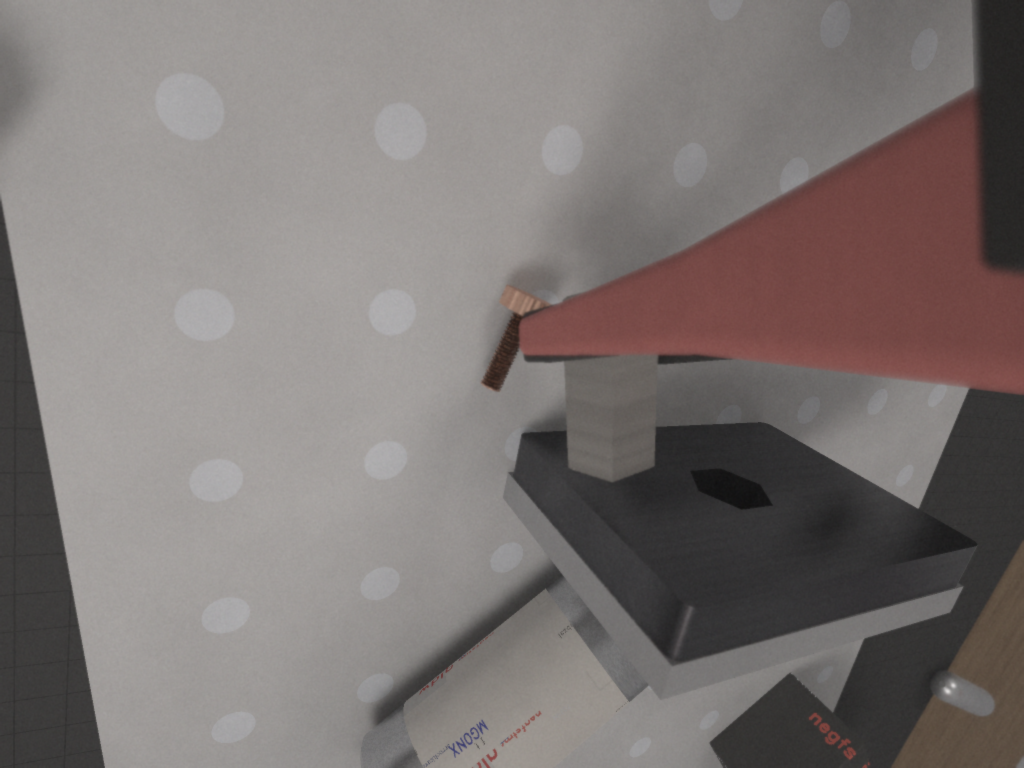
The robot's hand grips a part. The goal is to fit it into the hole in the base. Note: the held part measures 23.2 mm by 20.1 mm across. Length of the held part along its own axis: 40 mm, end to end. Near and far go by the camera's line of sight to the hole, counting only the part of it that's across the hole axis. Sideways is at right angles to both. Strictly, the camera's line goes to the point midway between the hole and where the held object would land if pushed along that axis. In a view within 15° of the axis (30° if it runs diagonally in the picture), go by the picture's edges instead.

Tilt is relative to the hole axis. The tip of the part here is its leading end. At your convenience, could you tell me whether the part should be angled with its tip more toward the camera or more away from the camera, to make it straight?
Toward
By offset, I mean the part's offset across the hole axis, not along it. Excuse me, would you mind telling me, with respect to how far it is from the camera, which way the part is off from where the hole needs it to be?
Too near the camera
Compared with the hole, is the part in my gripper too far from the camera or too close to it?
It's too close to the camera.
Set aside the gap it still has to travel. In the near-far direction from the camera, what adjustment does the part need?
Move it farther from the camera.
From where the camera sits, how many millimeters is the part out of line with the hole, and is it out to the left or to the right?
31.2 mm, to the left
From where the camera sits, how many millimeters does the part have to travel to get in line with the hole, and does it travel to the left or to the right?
31.2 mm, to the right
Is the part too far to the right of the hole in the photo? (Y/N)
N
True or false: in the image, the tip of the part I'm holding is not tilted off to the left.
True
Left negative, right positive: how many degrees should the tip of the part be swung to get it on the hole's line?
-11°
